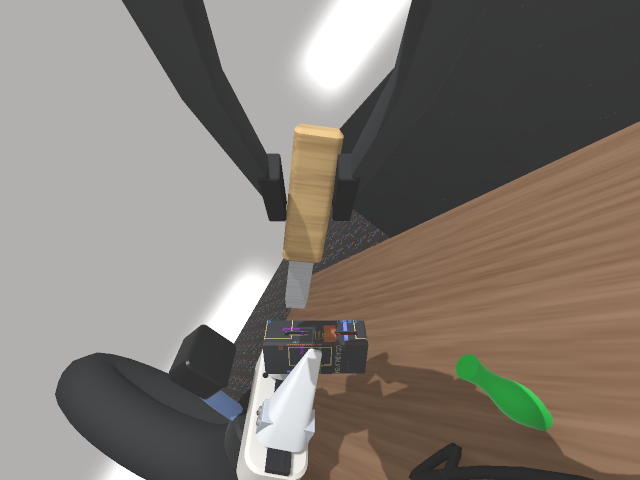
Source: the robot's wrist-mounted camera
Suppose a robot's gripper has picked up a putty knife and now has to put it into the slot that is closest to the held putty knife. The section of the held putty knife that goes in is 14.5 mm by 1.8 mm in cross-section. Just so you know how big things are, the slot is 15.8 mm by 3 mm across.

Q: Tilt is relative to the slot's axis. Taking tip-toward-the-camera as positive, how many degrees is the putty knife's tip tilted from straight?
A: -4.4 degrees

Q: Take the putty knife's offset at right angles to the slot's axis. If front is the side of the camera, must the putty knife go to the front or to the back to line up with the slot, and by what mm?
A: To the back, 1.5 mm.

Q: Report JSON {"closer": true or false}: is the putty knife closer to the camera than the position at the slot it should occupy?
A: {"closer": true}

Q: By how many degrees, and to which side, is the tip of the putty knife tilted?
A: 7.1° to the left

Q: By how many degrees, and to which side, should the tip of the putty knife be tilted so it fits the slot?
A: 7.1° to the right

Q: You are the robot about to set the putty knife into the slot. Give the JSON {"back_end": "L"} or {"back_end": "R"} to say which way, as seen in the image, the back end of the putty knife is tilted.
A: {"back_end": "R"}
